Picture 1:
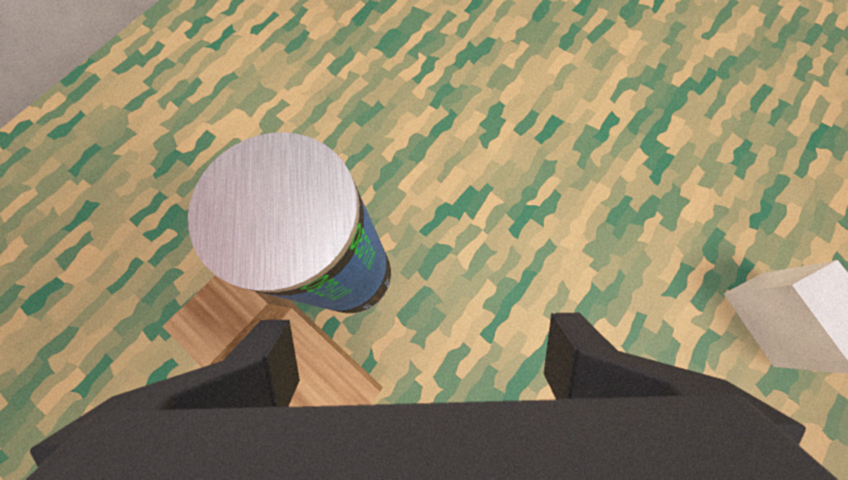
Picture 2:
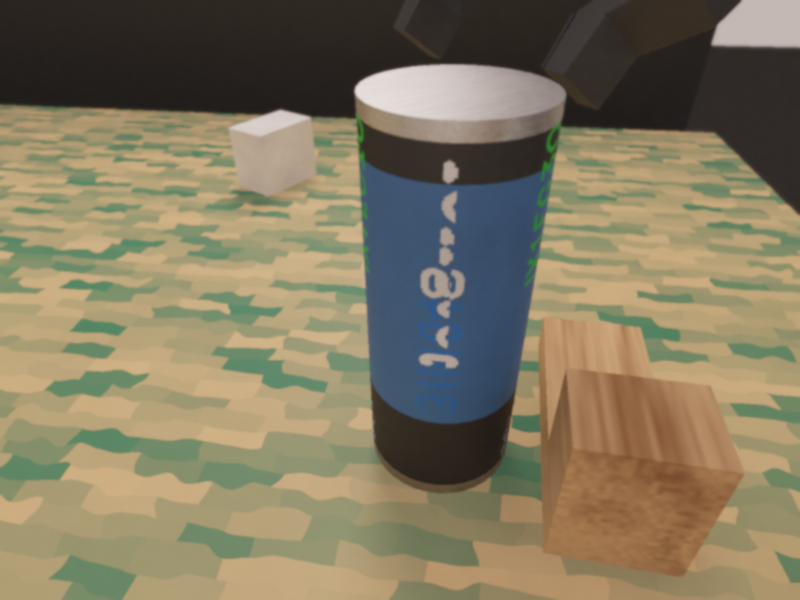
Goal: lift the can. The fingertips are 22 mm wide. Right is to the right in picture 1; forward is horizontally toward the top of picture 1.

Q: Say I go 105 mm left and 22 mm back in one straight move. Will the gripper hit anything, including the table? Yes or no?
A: No
